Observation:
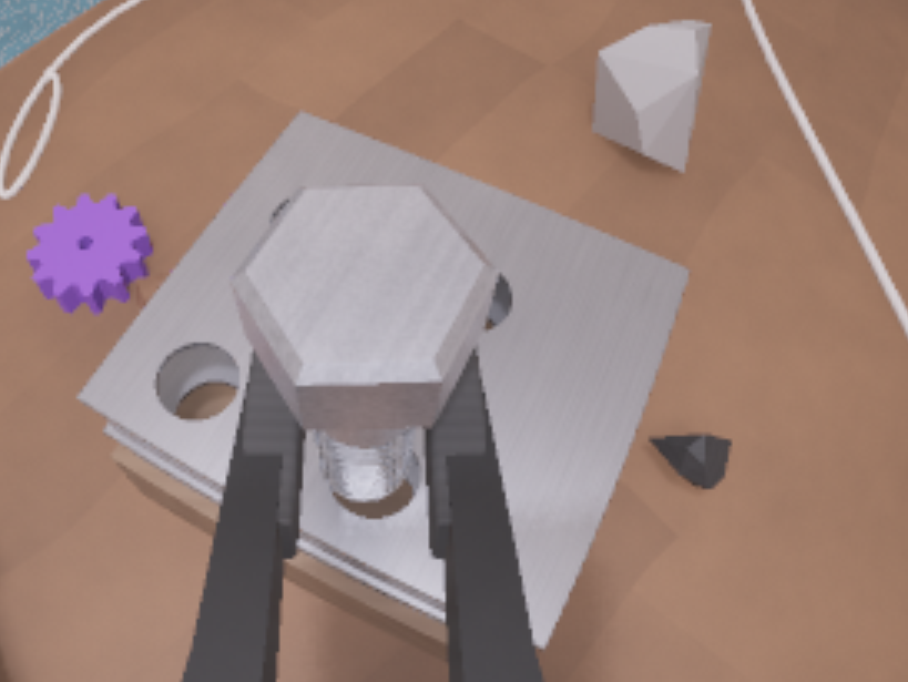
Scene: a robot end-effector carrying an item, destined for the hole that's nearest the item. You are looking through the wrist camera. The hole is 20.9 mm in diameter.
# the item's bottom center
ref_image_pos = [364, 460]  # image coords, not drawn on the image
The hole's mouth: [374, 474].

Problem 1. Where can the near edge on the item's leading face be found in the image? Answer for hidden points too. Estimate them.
[363, 500]
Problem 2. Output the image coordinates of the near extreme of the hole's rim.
[373, 518]
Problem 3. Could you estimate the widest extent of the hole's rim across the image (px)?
94
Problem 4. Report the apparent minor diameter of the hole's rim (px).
87
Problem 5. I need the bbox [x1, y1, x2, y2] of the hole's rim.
[327, 431, 420, 518]
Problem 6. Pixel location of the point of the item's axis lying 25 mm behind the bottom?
[364, 416]
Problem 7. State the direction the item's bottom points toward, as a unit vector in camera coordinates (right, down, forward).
[0.02, 0.58, 0.82]
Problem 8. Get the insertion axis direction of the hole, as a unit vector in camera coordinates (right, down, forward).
[0.02, 0.58, 0.82]
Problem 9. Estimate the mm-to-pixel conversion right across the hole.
4.5
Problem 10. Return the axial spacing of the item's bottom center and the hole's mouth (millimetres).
7.3
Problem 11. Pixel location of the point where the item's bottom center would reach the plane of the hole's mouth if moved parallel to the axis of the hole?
[364, 470]
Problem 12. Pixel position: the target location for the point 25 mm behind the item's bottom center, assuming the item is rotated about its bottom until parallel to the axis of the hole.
[364, 416]
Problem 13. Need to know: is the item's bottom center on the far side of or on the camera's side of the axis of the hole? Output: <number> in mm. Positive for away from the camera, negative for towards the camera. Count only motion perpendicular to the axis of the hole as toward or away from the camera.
0.7
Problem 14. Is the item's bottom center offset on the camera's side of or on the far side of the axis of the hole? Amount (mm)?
0.7 mm to the far side
